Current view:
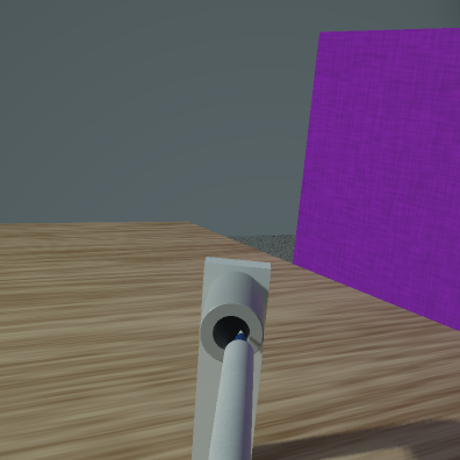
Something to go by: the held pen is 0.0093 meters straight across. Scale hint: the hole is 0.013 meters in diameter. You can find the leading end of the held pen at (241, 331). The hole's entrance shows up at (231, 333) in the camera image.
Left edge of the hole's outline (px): (212, 332)
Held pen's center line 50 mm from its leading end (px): (235, 390)
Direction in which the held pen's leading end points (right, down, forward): [-0.01, -0.38, 0.93]
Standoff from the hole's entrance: 1.2 mm
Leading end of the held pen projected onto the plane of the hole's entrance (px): (241, 330)
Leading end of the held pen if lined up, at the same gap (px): (231, 334)
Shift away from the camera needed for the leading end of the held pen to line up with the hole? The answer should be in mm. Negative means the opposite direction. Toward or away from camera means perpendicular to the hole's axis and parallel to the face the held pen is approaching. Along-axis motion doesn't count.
1.4
